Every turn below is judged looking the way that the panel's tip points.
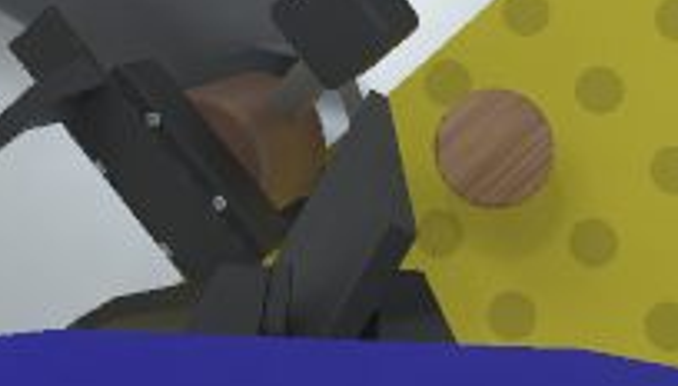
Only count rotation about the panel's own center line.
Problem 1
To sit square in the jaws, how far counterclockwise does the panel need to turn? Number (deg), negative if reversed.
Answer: 26.8
